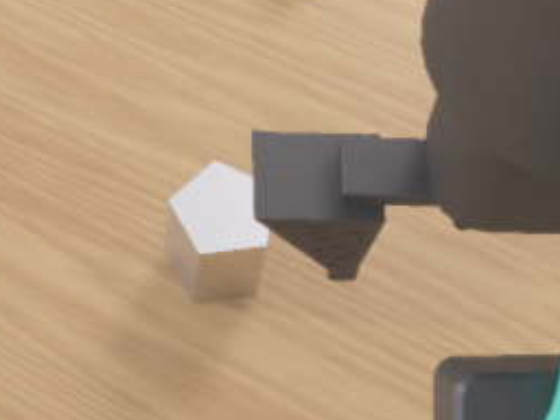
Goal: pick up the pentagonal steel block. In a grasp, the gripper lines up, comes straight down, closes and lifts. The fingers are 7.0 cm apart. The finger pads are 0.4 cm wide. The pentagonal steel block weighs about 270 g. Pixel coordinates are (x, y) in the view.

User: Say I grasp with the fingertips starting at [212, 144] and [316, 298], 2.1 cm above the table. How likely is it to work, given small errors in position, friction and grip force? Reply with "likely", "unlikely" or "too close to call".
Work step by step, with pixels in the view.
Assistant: Way in: clear.
The fingers overlap it by 1.8 cm from their tips.
They meet a corner or a slope.
That's too steep for friction to hold.
Answer: unlikely
